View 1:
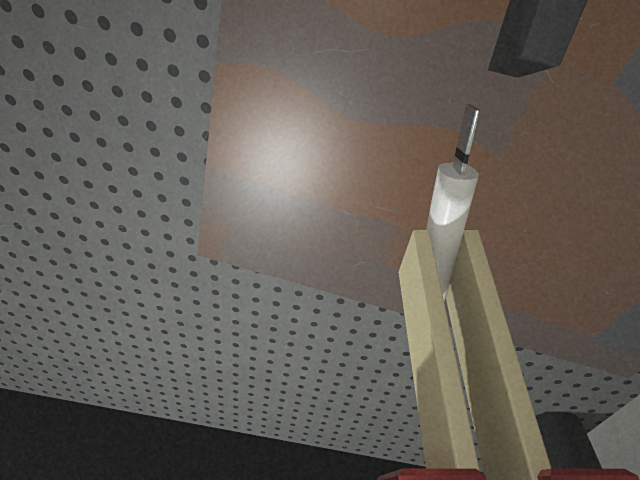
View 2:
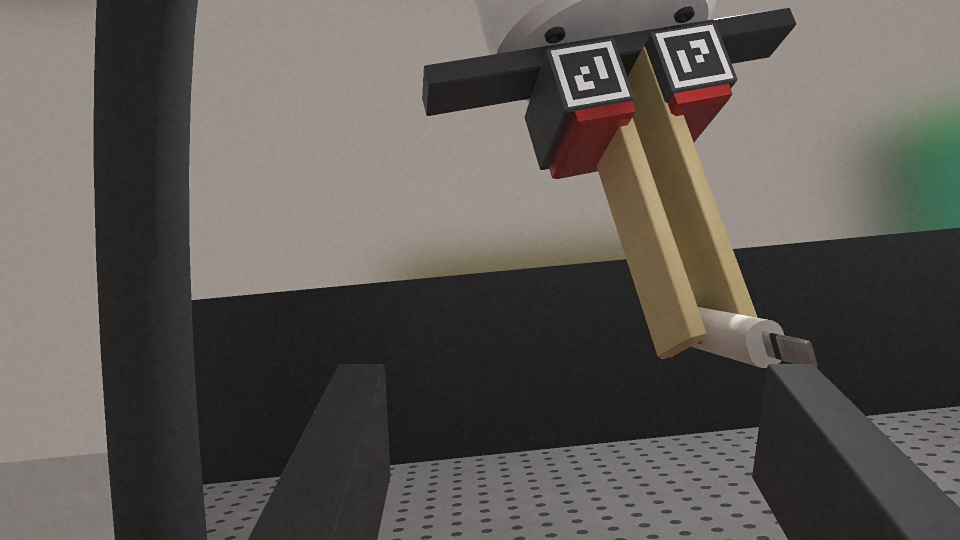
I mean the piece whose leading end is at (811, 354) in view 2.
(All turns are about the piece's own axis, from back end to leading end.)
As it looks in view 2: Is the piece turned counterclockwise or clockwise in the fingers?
counterclockwise
